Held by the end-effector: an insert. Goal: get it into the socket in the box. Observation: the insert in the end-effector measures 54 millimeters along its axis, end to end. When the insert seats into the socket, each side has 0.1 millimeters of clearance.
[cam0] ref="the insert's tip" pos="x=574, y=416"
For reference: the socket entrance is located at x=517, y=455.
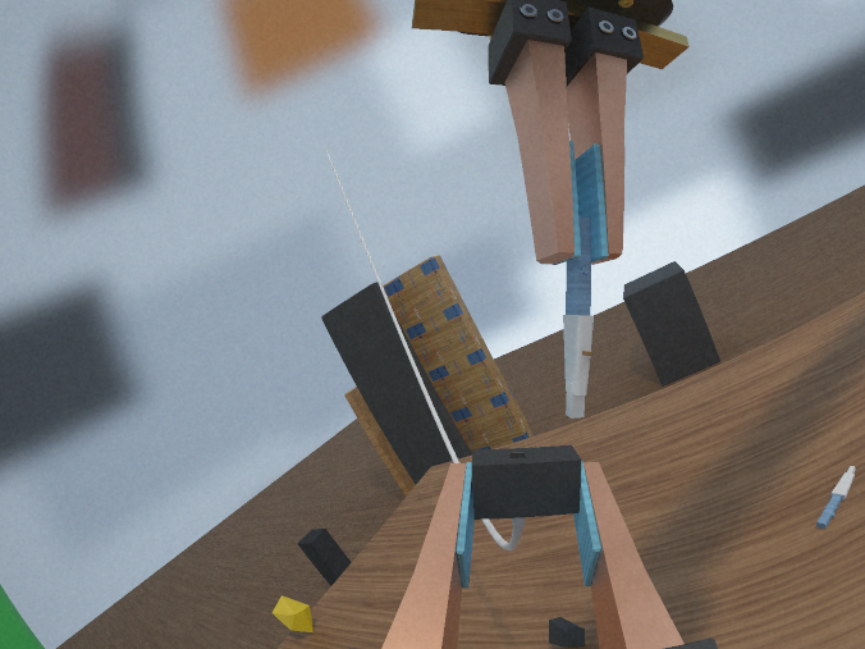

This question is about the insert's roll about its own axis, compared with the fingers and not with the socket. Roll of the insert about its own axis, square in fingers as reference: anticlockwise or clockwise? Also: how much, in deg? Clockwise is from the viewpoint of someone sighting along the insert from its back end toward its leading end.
Can't tell exactly from this view: probably between 30° clockwise and 13° anticlockwise. A closer look or another angle would help.
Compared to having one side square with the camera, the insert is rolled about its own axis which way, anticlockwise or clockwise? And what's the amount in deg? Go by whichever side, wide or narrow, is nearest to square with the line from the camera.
Hard to tell from this view: somewhere between 4° anticlockwise and 47° anticlockwise. I'd look again from closer, or from another side.
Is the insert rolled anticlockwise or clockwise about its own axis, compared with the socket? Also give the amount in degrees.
Hard to tell from this view: probably between 10° clockwise and 34° anticlockwise. I'd look again from closer, or from another side.
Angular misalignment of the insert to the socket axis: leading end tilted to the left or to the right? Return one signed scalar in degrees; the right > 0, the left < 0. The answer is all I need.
-2
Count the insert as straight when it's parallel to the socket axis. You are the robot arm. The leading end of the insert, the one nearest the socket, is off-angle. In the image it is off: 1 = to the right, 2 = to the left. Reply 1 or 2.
2
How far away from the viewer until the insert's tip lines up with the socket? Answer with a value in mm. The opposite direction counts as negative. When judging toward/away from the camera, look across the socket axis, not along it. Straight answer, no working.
-5.9
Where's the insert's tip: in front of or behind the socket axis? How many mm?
behind, 5.9 mm
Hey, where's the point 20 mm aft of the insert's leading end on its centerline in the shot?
x=577, y=344
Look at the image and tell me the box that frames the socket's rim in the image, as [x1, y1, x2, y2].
[509, 452, 525, 458]
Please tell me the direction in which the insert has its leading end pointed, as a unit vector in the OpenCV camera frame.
[-0.02, 1.00, -0.02]
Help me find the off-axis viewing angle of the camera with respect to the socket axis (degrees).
70°
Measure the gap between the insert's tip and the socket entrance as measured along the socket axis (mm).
9.2 mm
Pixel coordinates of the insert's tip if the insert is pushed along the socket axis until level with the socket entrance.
x=574, y=447
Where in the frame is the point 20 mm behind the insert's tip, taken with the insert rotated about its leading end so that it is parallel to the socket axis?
x=574, y=344
